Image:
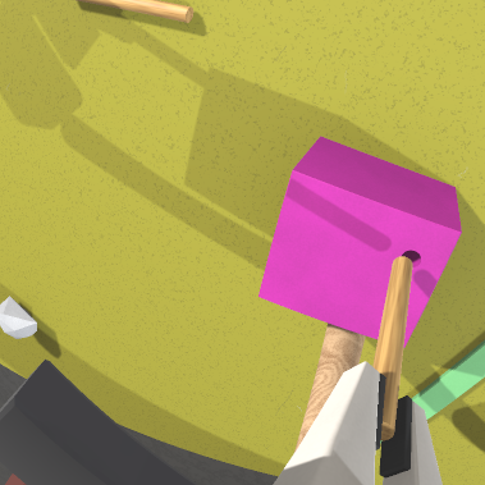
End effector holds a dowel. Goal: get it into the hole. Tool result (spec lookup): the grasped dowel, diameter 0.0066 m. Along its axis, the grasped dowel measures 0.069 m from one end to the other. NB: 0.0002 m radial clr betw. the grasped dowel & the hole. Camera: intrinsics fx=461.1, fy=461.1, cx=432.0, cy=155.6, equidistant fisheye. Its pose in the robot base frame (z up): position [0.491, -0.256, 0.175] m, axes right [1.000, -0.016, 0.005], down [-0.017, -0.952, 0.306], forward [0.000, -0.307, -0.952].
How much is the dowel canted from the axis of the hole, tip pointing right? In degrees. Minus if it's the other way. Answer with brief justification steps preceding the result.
Tip at (402, 265)
50 mm back along its center line: (386, 369)
If it were straight, that would be at (391, 374)
The difference has a component of 5.5 px left
At about 4.35 px/mm, that's 5.5 / 4.35 = 1.3 mm
Its back end leans asin(1.3 / 50) = 1° that way, so its tip points right
Final answer: +1

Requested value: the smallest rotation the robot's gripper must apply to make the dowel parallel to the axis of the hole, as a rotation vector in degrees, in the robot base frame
[2, 1, 0]

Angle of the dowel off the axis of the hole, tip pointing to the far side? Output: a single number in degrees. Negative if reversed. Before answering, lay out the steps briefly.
If it were straight, the dowel would be seen about 32° from end-on
It's seen about 30° from end-on
Its back end leans 32 - 30 = 2° to the near side, so its tip points to the far side
Final answer: +2

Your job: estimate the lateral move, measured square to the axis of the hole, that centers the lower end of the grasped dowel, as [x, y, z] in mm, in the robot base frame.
[2.4, -1.5, 0.0]

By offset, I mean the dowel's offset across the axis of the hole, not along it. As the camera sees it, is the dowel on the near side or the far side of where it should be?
the near side

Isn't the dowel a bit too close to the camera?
Yes

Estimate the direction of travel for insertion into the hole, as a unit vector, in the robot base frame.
[0.00, 0.00, -1.00]

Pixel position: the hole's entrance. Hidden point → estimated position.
(411, 259)

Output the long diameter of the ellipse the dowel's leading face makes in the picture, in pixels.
20 px

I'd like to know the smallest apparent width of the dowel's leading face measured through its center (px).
17 px

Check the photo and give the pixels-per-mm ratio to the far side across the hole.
2.5

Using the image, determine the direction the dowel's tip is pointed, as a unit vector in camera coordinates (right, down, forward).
[0.02, -0.27, 0.96]

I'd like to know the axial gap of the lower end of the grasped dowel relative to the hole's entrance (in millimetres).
6.4 mm

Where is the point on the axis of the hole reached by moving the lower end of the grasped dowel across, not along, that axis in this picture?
(410, 269)

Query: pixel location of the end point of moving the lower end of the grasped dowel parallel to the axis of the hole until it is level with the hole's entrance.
(403, 255)
